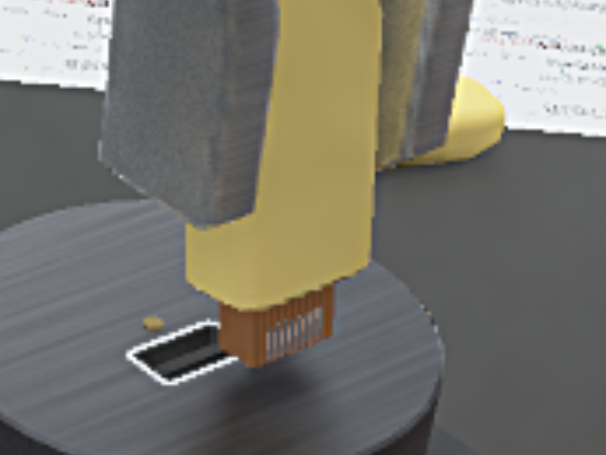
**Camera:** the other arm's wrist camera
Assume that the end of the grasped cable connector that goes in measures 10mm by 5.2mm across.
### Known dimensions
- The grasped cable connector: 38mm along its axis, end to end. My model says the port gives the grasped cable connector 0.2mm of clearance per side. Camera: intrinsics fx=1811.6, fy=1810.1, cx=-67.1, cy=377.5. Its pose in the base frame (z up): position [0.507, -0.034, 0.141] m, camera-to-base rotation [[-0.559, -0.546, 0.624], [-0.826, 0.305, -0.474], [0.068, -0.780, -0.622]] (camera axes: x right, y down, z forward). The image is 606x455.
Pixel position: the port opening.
(190, 352)

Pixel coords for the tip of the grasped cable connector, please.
(276, 343)

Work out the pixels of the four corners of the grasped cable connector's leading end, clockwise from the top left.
(217, 349), (297, 317), (334, 337), (253, 370)

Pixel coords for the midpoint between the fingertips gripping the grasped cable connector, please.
(271, 169)

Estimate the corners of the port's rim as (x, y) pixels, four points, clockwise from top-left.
(129, 354), (211, 323), (249, 350), (167, 383)

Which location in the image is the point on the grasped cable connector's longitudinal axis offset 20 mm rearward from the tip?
(280, 151)

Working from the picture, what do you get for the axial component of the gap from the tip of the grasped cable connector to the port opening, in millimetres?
2.3

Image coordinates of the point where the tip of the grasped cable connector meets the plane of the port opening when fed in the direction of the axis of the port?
(273, 362)

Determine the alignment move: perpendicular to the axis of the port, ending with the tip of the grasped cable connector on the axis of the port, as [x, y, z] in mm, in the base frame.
[5.7, 5.6, -0.5]

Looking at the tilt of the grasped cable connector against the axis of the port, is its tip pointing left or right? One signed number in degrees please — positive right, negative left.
6

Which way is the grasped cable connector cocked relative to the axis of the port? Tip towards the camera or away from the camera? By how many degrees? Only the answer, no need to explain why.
3° towards

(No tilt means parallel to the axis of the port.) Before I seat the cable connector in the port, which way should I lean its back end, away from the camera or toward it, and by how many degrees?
Toward the camera, by 3 degrees.

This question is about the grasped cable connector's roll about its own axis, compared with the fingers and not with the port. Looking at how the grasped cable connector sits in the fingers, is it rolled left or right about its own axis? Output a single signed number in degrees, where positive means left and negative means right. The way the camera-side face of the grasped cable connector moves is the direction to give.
3

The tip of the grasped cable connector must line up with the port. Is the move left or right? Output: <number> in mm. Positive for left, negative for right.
8.0

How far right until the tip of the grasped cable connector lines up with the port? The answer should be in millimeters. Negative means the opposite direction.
-8.0

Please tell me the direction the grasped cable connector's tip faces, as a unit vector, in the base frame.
[-0.20, -0.04, -0.98]

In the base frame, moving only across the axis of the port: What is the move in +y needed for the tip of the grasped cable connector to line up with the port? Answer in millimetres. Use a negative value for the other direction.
5.6

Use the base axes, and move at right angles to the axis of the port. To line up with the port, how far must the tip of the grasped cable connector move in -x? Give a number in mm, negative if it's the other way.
-5.7

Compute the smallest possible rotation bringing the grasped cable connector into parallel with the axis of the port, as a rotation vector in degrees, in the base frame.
[2, -7, 0]

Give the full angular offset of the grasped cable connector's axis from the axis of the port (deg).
7
